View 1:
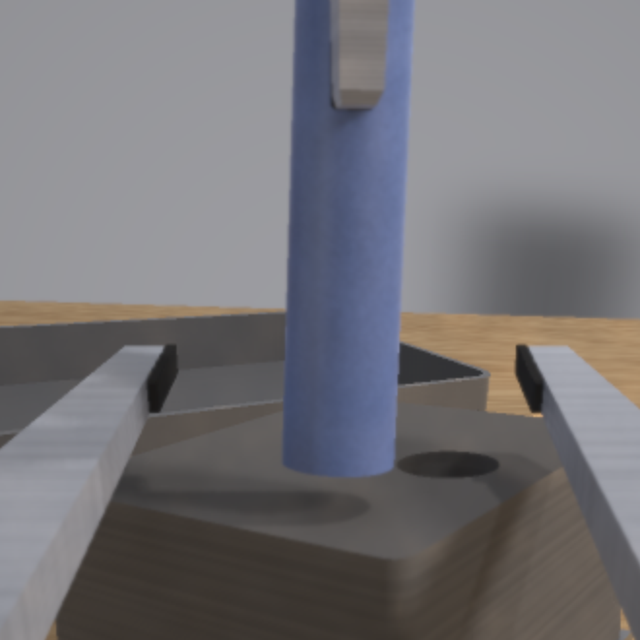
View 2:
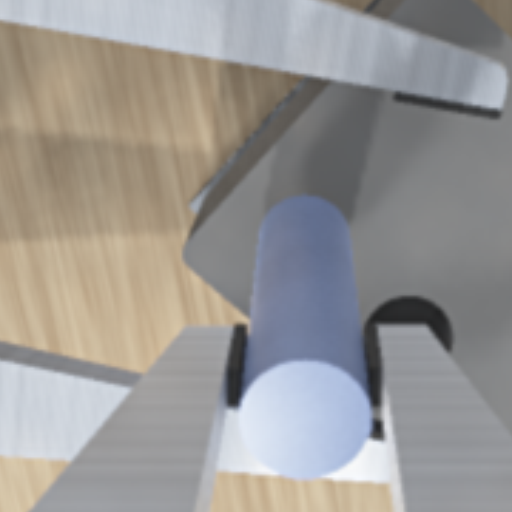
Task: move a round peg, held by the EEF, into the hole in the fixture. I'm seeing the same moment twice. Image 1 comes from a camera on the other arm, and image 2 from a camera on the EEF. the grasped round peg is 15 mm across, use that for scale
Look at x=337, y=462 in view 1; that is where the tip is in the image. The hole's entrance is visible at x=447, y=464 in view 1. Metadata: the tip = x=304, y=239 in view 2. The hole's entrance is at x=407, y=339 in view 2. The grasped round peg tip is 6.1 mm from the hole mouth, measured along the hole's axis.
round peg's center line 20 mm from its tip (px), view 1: x=343, y=314
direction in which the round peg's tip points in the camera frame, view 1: [-0.04, 0.99, 0.15]
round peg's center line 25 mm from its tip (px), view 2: x=304, y=292
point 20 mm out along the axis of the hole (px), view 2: x=416, y=379
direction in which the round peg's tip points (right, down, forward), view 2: [-0.01, -0.39, 0.92]
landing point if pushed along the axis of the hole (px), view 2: x=305, y=230
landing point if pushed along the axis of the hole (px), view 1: x=339, y=506

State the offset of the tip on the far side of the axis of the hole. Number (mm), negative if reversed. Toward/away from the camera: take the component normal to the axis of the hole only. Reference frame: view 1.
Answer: -21.1

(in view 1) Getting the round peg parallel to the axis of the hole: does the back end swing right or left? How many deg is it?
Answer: 4 degrees left

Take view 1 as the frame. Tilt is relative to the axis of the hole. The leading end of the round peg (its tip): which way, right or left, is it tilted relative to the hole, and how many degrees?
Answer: Left, 4°
